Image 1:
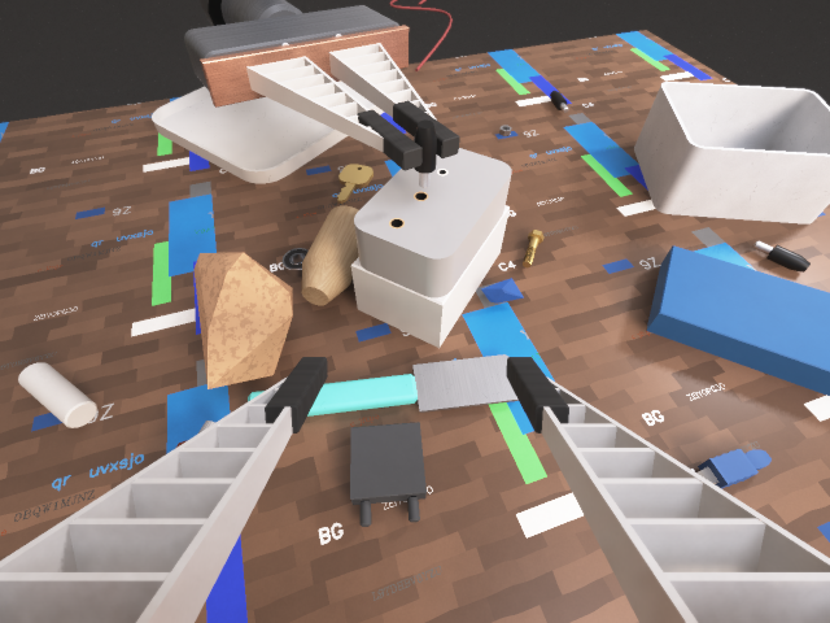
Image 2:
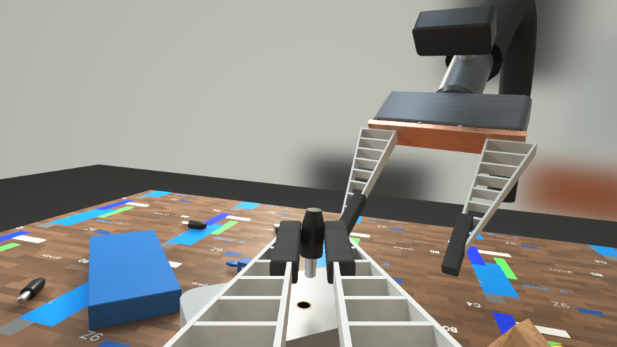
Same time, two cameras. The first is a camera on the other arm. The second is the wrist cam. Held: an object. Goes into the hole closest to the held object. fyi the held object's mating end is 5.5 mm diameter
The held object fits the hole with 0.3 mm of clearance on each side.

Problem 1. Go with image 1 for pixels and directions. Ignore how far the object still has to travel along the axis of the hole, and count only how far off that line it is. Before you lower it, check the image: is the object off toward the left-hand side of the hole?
No

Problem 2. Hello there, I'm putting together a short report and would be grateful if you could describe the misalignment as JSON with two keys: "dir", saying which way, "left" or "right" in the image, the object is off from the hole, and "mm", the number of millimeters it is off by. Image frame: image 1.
{"dir": "right", "mm": 1.7}

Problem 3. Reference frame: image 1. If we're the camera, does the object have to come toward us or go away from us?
away from us
